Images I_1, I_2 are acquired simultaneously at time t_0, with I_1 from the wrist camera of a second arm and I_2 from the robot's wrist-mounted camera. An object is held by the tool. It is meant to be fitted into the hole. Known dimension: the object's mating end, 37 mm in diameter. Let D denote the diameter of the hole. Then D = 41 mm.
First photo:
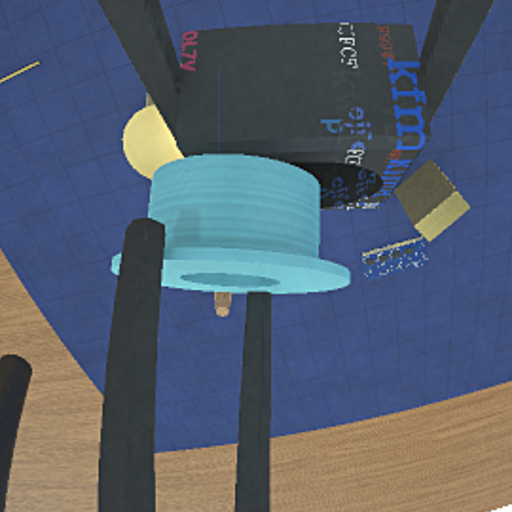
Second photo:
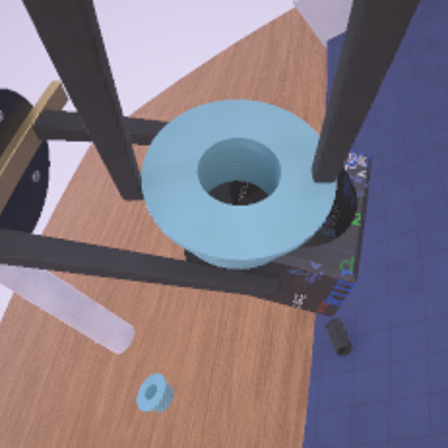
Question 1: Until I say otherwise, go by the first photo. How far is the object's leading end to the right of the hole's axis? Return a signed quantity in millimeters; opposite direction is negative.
-15.7

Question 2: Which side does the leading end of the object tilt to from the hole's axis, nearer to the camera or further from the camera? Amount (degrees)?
Further, 2 deg

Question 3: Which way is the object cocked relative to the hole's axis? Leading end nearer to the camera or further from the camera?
Further

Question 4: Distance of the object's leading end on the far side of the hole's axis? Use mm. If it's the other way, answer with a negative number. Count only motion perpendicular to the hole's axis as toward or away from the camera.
-14.4

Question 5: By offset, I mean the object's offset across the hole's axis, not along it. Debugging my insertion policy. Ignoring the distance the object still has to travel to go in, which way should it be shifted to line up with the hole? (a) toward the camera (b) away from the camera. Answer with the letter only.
b
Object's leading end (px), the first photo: [235, 187]
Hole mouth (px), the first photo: [302, 189]
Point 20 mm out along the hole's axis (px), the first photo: [306, 268]
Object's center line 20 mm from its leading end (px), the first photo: [230, 277]
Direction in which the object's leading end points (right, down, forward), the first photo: [0.03, -0.98, 0.21]
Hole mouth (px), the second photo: [295, 190]
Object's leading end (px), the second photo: [237, 210]
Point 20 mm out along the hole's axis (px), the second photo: [307, 149]
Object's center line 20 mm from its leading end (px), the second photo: [239, 171]
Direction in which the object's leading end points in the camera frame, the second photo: [-0.01, 0.35, 0.94]
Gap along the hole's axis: 3.3 mm
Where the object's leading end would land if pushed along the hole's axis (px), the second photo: [236, 216]
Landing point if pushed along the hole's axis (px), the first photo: [235, 173]

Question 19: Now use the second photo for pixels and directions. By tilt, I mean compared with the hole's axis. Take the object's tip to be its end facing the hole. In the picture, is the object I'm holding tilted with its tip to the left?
No

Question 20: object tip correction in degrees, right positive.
-2

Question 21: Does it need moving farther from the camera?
Yes.

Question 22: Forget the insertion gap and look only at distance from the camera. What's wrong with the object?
Too close to the camera.
